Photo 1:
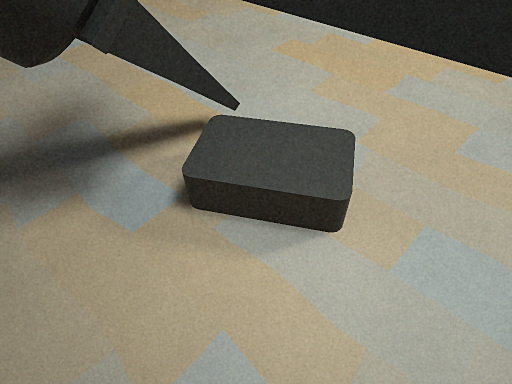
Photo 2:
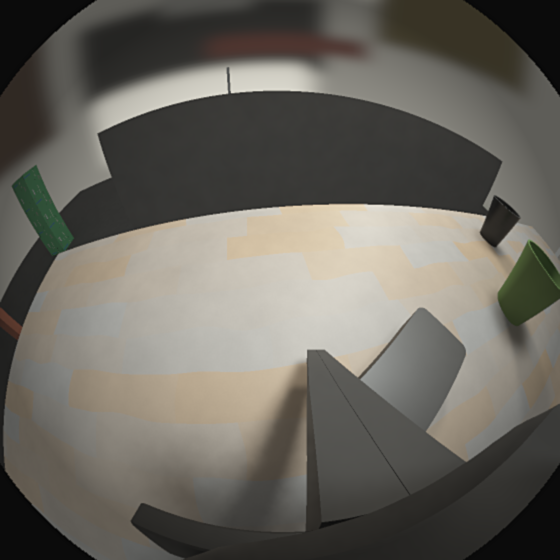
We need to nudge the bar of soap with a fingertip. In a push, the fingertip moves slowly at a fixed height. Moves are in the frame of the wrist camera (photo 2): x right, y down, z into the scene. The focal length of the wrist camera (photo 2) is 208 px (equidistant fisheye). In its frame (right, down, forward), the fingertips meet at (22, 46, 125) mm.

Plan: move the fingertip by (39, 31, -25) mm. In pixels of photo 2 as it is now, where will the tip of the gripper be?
(381, 407)

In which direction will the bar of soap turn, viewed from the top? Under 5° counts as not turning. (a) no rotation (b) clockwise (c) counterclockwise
c

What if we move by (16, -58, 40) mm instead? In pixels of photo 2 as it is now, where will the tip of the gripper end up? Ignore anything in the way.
(326, 265)

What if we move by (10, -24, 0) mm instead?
(331, 316)

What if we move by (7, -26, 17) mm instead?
(322, 309)
